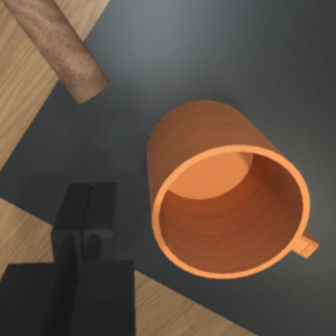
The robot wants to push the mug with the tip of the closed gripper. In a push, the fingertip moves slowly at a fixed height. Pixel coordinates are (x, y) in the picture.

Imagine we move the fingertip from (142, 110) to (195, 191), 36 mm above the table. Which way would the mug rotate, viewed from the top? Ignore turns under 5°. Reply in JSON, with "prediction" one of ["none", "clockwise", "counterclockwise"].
{"prediction": "counterclockwise"}

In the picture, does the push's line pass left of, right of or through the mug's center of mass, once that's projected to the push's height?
Left of it

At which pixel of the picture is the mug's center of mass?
(217, 177)

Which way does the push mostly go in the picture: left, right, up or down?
down
